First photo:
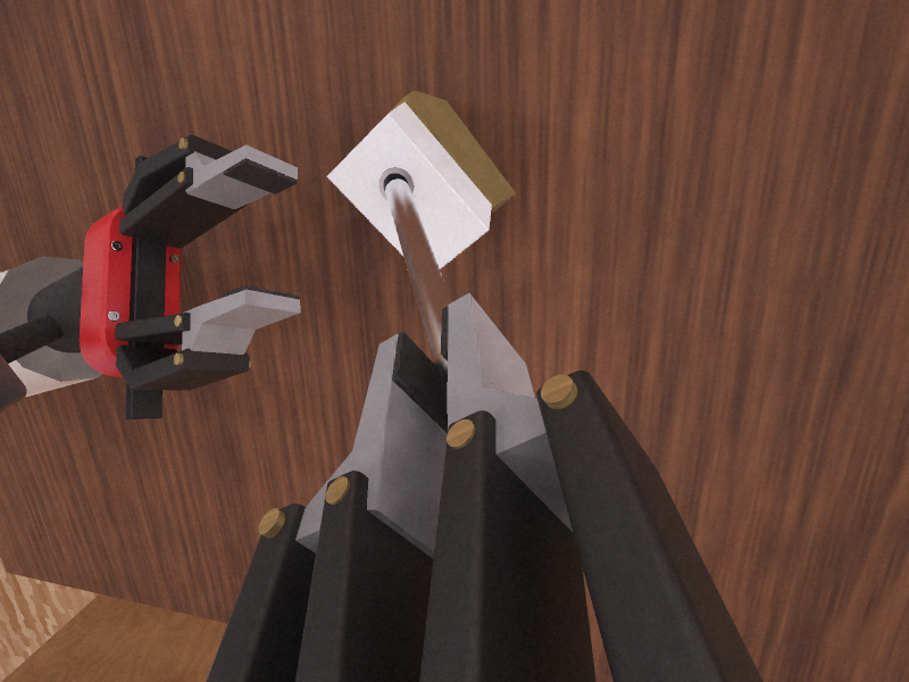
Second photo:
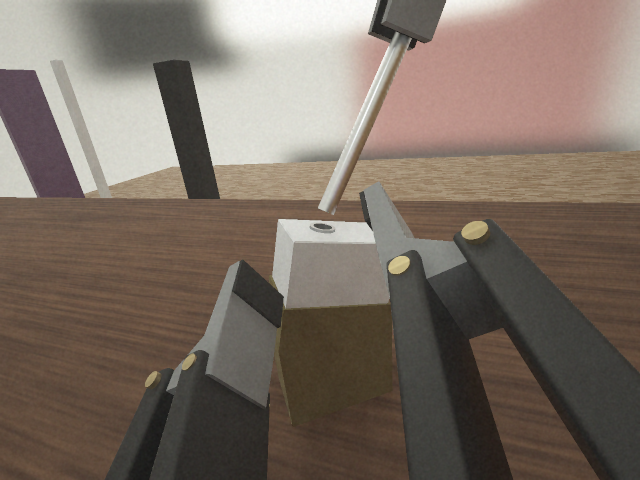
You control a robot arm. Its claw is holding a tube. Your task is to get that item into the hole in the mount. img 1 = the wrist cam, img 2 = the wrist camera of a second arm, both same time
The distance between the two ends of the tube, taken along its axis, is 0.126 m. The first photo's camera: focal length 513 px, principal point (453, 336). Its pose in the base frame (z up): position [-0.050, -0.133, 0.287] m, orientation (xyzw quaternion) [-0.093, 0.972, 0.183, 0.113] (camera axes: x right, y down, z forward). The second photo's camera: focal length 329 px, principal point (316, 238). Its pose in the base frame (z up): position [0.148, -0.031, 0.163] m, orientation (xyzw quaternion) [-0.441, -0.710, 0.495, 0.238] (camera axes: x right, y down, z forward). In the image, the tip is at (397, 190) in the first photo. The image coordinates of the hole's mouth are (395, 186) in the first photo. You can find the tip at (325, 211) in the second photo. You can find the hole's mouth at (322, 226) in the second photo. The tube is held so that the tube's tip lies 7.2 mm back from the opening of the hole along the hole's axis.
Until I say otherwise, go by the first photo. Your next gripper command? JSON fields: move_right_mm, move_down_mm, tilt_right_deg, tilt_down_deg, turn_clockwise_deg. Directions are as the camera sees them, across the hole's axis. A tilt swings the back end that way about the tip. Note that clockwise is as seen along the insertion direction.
{"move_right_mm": -2.0, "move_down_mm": 0.4, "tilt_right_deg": -18, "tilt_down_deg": -10, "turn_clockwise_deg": 0}
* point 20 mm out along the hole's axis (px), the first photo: (384, 202)
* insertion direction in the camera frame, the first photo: [0.09, -0.52, 0.85]
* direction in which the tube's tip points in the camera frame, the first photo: [-0.22, -0.64, 0.74]
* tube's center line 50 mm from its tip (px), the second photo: (367, 116)
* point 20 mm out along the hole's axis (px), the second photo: (328, 186)
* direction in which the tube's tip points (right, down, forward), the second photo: [-0.40, 0.91, 0.08]
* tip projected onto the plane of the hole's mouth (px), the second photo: (323, 225)
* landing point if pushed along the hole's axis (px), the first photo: (401, 185)

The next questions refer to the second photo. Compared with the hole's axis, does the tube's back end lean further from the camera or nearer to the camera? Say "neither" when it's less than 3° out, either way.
further

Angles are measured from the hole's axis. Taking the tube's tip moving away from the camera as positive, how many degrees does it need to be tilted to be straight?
14.1°
